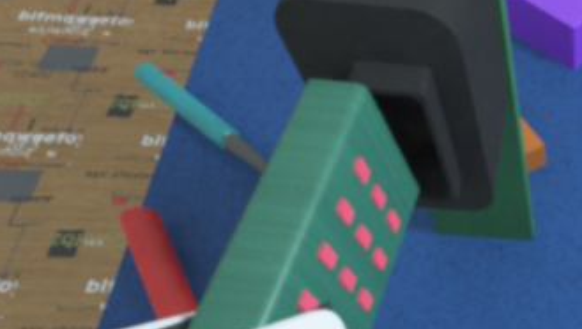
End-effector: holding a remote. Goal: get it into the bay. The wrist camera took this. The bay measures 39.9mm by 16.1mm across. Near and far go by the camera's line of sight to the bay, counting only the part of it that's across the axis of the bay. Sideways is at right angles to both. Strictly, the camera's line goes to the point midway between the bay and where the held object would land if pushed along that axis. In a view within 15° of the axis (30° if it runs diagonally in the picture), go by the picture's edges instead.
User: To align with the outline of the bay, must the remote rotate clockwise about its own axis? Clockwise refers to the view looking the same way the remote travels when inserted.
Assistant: Yes
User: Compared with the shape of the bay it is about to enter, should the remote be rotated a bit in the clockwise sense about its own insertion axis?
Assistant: Yes
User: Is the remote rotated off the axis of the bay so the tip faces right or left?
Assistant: Right
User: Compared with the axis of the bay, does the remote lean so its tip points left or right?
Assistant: Right
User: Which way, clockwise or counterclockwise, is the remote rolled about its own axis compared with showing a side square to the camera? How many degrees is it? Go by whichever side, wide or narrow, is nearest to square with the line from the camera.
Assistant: 35° counterclockwise
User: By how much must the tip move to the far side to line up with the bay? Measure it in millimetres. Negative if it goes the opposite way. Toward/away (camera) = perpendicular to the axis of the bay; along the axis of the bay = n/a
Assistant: 2.6
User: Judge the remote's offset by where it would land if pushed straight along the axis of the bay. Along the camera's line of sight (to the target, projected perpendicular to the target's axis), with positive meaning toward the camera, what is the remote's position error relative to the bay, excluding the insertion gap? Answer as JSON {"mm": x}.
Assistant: {"mm": 2.6}
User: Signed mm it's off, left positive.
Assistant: 9.6 mm
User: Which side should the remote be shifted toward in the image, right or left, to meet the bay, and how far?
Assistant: Right, 9.6 mm
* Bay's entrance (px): [408, 153]
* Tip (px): [369, 141]
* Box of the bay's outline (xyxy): [351, 91, 453, 201]
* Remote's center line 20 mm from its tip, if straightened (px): [353, 204]
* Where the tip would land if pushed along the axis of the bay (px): [371, 133]
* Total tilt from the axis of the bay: 6°
